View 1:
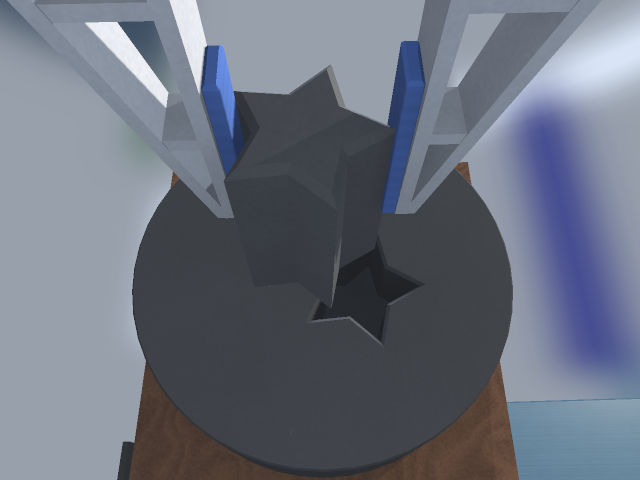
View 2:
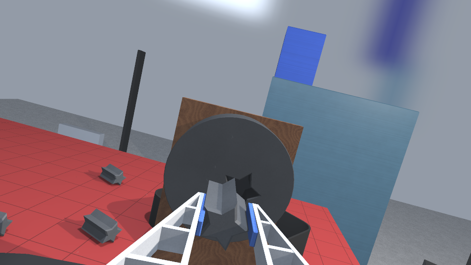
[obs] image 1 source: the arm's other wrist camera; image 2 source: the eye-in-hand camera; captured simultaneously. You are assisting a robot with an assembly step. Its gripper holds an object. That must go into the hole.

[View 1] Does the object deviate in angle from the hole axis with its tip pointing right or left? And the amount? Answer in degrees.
0°
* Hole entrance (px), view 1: (359, 285)
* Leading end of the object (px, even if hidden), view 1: (309, 252)
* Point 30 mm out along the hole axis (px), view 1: (369, 224)
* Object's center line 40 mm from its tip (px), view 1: (304, 132)
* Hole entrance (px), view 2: (239, 191)
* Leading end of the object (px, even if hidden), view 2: (223, 194)
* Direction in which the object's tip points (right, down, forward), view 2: [-0.03, -0.15, 0.99]
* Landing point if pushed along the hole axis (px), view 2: (224, 186)
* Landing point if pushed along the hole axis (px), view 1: (310, 281)
